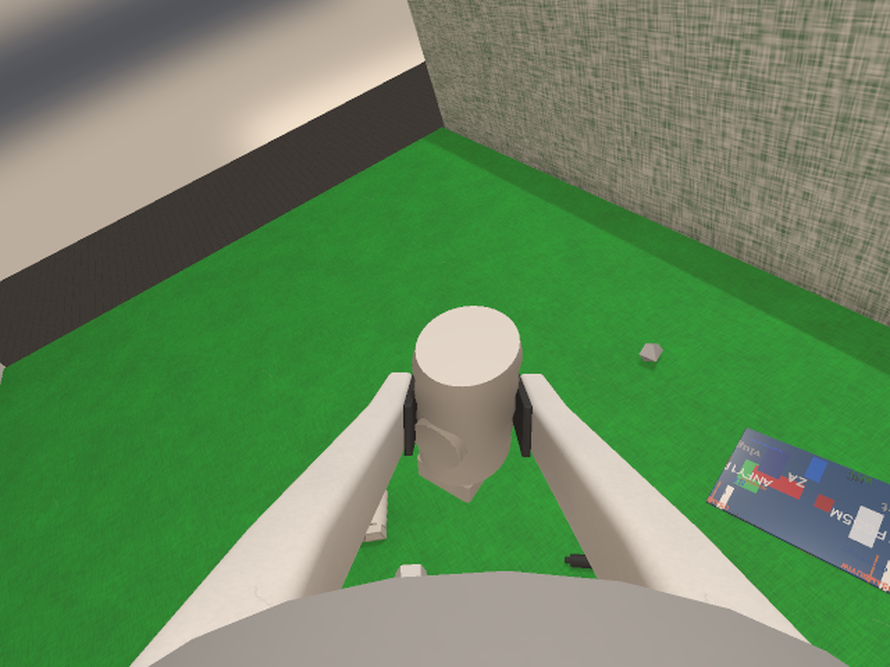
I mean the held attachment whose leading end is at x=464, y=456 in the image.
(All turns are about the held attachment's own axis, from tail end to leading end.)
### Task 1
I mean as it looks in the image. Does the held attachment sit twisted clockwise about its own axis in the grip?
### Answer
yes
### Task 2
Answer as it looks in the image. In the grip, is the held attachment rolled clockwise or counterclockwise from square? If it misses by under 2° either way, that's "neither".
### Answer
clockwise
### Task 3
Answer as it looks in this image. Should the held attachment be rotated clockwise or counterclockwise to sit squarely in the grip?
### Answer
counterclockwise
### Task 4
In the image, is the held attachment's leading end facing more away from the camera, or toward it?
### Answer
away
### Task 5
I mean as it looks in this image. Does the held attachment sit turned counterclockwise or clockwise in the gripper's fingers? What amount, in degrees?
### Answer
clockwise, 32°
